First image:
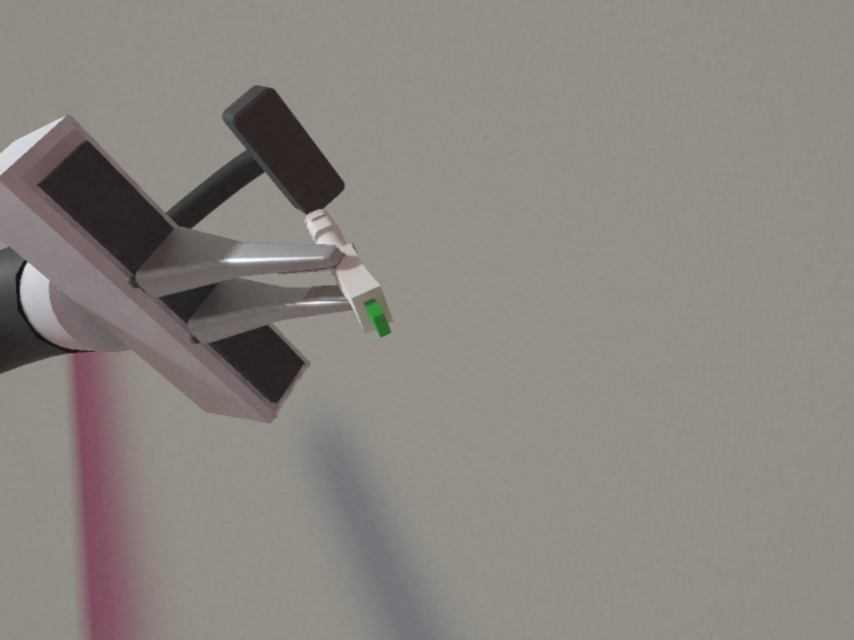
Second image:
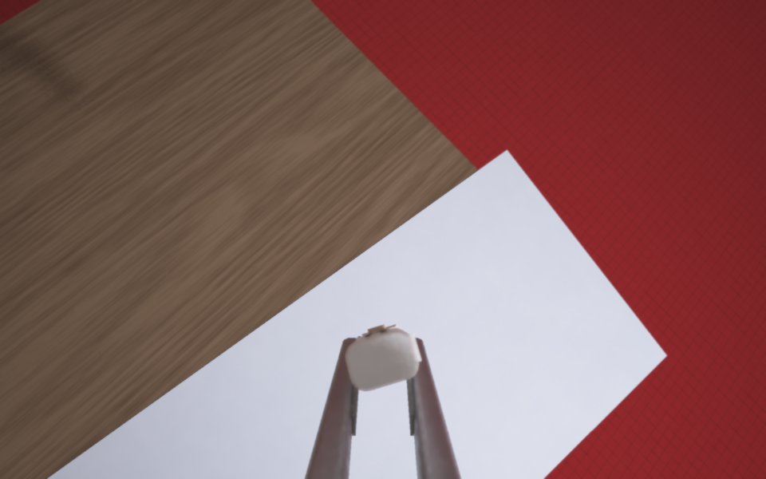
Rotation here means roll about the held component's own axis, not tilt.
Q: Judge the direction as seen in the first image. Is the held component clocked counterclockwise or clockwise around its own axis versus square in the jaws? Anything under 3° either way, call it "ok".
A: Clockwise
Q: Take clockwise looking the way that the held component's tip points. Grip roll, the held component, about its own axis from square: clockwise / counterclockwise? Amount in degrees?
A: Counterclockwise, 16°
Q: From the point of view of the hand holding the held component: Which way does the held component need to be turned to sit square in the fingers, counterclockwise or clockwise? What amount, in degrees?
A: Clockwise, 16°
